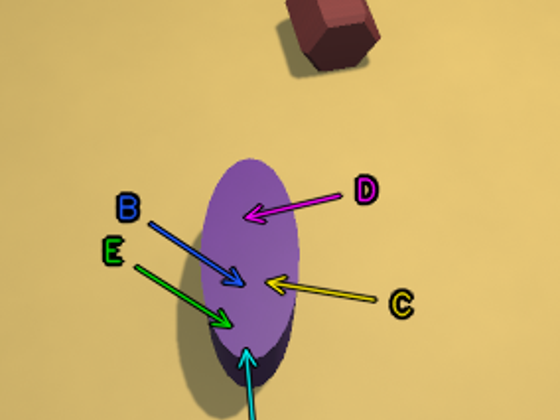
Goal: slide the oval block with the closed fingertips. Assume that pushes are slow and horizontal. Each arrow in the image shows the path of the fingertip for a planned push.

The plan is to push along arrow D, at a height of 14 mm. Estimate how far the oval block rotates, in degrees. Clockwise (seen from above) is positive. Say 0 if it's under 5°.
-25
